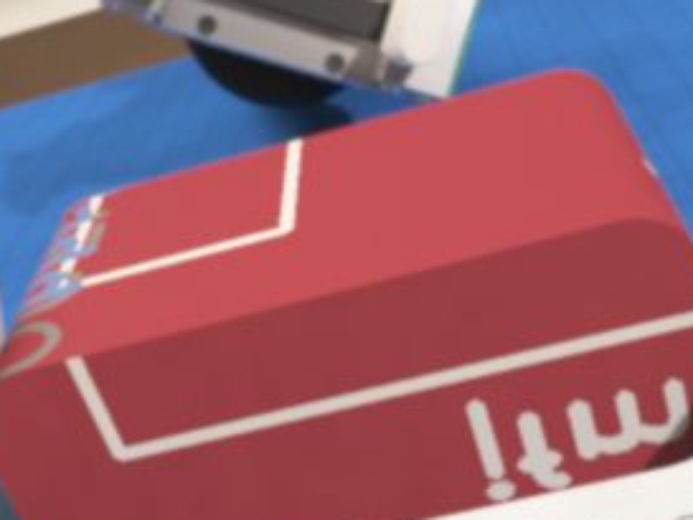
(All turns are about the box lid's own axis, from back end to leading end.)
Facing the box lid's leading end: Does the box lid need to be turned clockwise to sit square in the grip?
no

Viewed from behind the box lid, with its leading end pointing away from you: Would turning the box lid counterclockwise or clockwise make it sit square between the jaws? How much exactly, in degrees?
16° clockwise

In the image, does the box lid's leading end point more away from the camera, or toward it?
away
